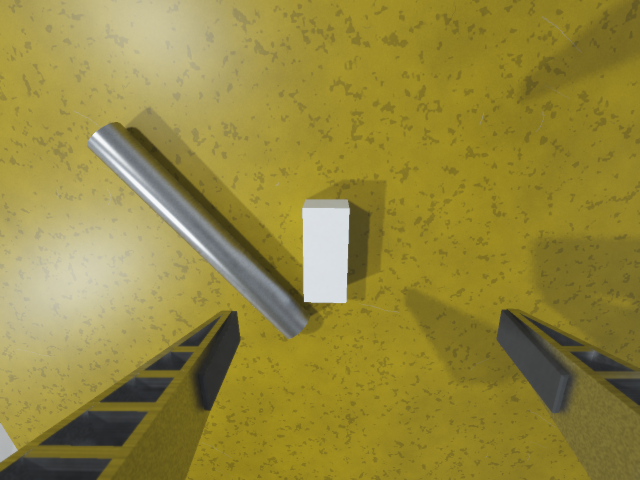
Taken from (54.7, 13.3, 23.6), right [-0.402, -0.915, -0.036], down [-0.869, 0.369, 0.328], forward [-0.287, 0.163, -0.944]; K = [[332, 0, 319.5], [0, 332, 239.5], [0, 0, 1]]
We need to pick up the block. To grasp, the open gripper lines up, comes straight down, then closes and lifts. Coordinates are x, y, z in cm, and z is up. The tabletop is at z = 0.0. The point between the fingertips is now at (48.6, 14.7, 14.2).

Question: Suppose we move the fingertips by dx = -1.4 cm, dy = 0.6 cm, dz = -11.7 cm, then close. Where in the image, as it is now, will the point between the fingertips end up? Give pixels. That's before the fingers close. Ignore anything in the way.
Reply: (349, 245)

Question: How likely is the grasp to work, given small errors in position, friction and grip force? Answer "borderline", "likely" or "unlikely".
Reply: borderline

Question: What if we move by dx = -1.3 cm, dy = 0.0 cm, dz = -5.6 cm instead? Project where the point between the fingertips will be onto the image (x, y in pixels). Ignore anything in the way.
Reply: (365, 281)

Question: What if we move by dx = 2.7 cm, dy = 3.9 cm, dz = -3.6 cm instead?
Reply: (248, 256)

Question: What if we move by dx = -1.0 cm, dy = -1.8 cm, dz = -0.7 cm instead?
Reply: (423, 319)

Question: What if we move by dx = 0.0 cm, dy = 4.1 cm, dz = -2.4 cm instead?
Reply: (267, 324)

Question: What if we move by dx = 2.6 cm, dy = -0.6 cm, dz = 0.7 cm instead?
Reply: (354, 260)

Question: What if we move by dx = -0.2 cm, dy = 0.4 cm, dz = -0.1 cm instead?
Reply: (357, 332)

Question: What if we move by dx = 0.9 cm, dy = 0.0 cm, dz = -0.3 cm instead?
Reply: (355, 297)

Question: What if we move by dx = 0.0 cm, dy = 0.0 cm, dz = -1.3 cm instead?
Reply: (363, 304)
